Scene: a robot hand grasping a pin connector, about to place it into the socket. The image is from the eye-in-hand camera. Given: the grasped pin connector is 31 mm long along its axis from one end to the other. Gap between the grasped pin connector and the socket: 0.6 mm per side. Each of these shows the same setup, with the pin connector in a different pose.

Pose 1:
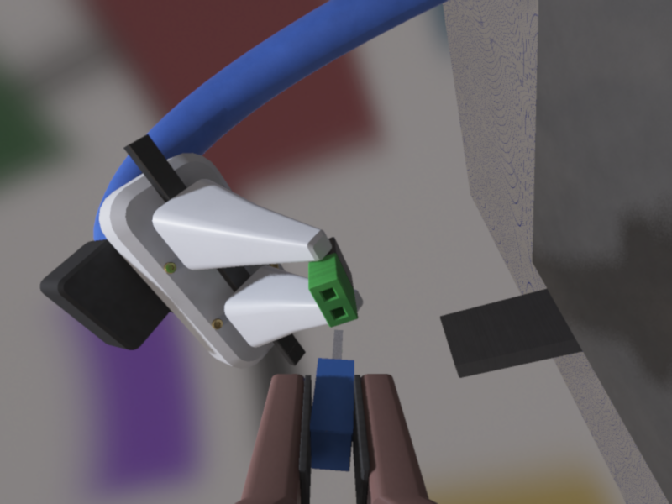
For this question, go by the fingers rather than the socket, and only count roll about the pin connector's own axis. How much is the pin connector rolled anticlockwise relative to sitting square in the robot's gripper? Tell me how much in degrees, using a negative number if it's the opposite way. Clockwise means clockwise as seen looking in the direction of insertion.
0
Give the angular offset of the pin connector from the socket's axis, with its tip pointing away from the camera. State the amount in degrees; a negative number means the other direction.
-3
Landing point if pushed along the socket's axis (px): (336, 318)

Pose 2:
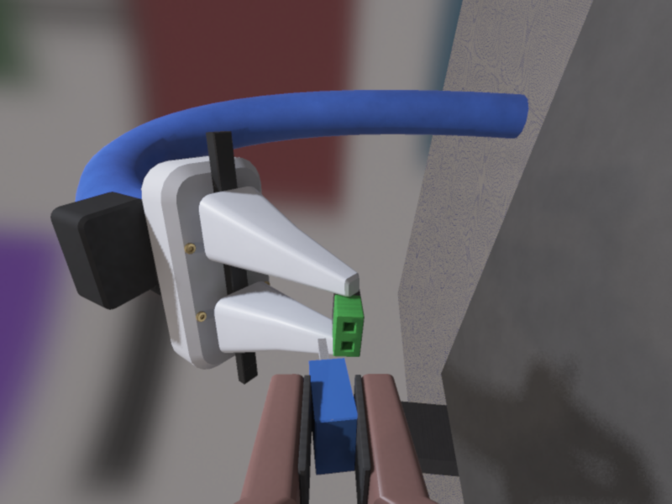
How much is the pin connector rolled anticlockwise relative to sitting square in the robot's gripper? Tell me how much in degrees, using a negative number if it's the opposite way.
0
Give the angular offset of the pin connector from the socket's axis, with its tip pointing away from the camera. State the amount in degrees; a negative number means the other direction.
-1
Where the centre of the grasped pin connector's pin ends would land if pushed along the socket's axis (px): (322, 316)

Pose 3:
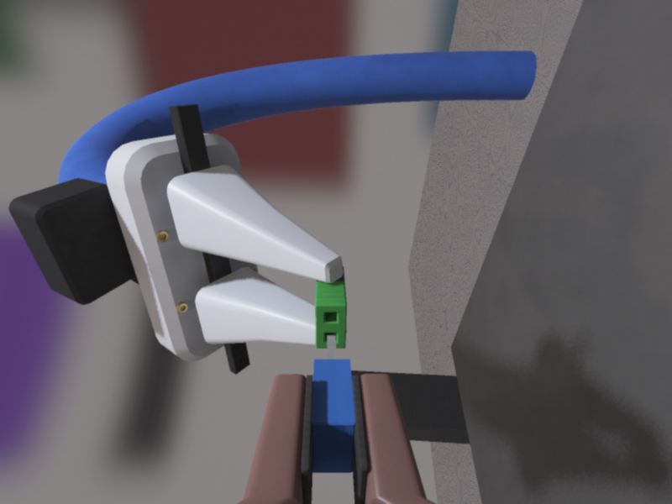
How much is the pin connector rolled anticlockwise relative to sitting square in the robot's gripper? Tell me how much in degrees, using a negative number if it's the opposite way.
0
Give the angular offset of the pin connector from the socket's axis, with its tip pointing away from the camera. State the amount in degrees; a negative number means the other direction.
0
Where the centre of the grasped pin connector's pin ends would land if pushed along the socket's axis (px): (330, 328)

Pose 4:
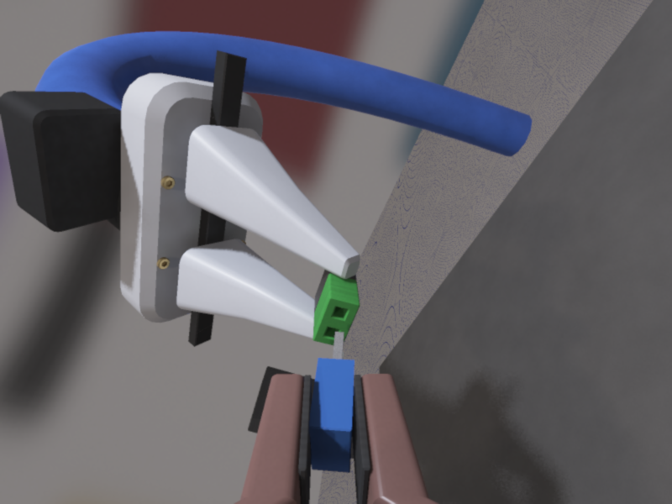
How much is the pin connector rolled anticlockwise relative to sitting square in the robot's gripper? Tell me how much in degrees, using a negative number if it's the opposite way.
+1
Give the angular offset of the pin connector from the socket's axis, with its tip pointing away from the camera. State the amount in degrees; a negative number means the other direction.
-5
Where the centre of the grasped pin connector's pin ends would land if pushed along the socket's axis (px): (338, 328)

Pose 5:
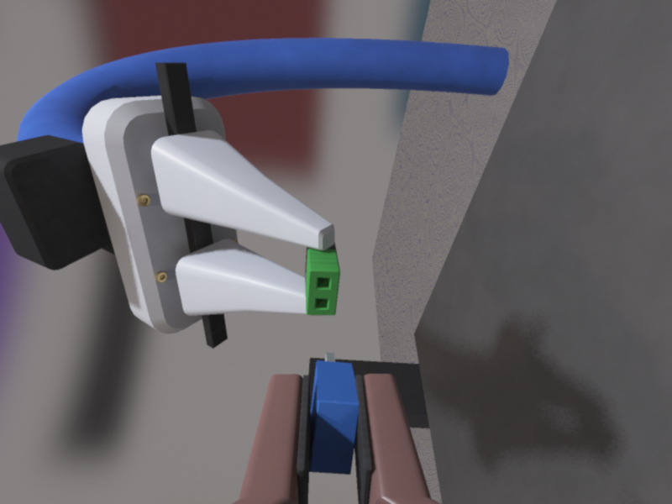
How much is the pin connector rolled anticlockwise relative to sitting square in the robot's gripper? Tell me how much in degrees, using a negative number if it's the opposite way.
-6
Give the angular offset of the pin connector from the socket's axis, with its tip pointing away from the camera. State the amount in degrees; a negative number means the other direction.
+20
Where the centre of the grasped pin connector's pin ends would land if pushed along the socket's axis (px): (324, 329)

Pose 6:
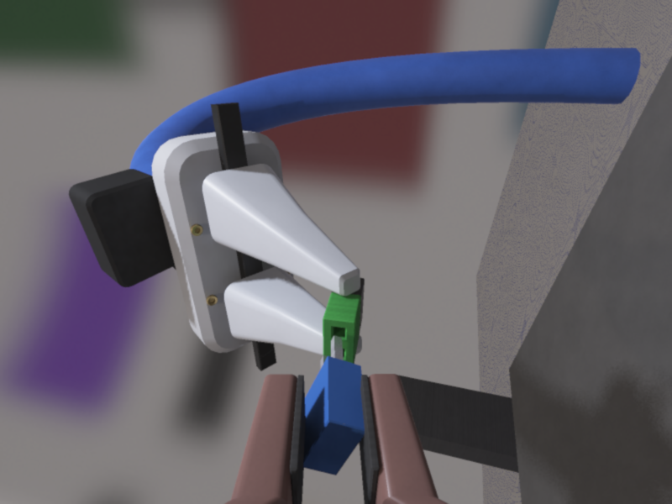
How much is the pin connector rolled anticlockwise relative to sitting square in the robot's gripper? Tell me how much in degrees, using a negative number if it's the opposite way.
-22
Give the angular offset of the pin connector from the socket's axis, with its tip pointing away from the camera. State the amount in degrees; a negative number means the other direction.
+2
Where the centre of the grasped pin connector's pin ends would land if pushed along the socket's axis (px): (332, 342)

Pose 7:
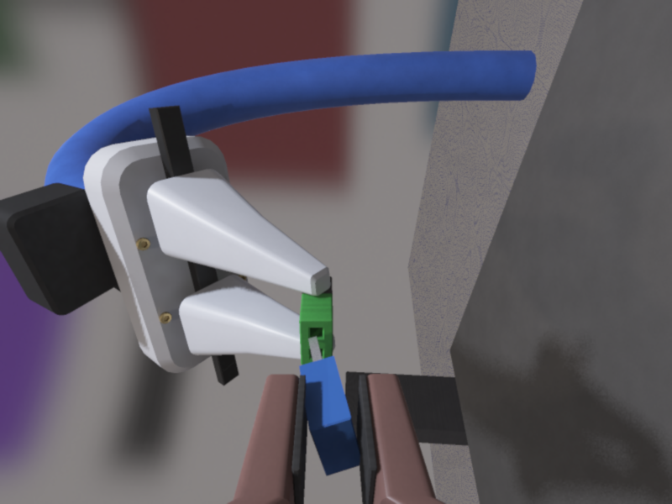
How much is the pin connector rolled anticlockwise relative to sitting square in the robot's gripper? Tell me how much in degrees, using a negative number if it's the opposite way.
+12
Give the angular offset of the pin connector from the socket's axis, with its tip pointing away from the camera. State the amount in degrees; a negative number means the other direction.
+1
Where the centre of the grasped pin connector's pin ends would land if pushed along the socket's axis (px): (316, 345)

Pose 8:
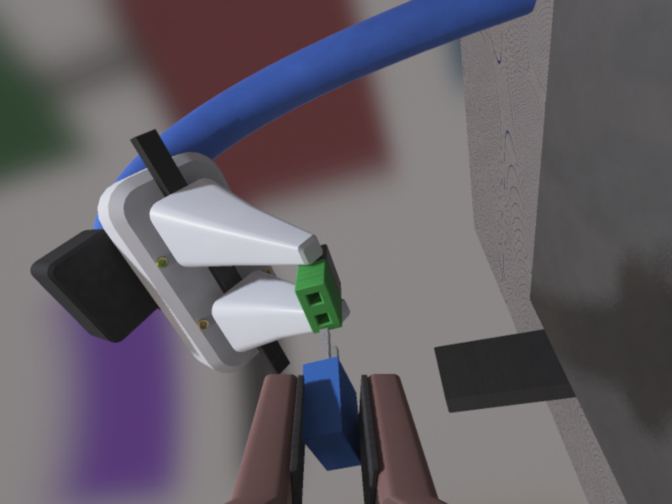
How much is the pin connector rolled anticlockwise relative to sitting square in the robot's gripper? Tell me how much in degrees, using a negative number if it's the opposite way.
+19
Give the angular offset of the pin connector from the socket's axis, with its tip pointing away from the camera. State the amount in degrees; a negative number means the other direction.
-9
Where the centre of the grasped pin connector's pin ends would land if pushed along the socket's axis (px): (329, 321)
